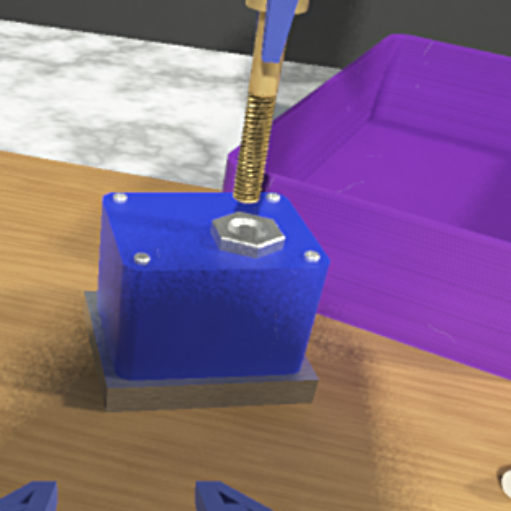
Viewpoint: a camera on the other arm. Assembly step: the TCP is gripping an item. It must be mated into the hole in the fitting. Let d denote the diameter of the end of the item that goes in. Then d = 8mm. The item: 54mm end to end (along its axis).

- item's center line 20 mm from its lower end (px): (257, 124)
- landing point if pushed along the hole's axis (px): (241, 222)
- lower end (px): (245, 197)
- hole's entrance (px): (248, 227)
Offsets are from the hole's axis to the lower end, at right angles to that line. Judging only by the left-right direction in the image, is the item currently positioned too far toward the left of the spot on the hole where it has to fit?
Yes
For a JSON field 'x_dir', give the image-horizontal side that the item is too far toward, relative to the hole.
left
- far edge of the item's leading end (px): (246, 192)
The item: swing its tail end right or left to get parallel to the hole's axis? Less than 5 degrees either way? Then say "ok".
ok
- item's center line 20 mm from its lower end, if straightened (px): (258, 125)
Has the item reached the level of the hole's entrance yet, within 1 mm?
no
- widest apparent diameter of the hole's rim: 32 px
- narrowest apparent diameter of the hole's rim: 14 px
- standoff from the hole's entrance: 7.4 mm
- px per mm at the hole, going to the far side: 1.5
